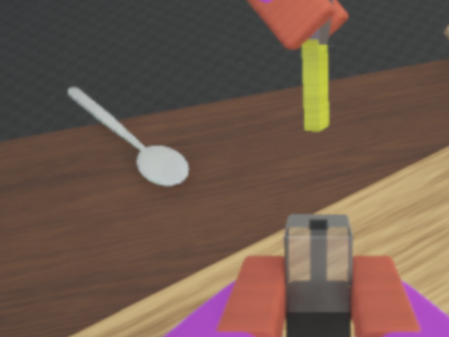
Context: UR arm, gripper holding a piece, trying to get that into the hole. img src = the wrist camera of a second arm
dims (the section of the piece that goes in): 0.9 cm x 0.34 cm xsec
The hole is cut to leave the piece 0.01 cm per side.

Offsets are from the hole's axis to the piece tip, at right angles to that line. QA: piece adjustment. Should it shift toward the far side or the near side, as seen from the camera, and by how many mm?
Near side, 11.4 mm
